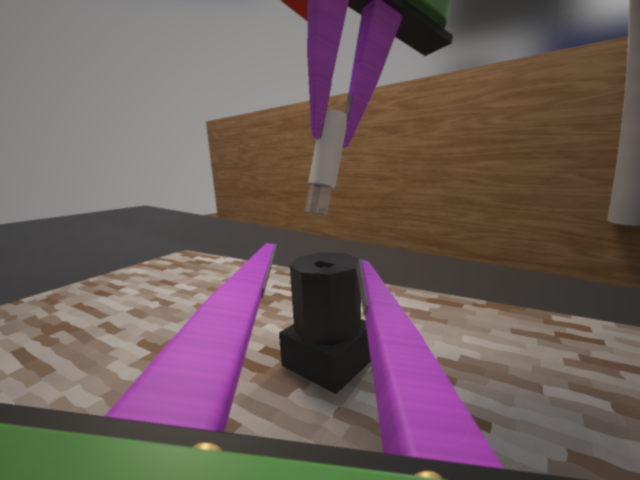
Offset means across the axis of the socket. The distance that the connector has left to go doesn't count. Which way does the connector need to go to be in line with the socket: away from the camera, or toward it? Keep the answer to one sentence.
It needs to go away from the camera.
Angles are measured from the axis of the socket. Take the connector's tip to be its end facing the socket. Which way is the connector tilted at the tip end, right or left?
Left
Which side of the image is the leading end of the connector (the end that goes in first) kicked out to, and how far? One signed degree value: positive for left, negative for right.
13°
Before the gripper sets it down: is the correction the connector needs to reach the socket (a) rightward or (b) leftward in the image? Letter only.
a
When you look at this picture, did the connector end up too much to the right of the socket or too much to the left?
left
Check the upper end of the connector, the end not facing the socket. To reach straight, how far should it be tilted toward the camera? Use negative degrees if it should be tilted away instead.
13°
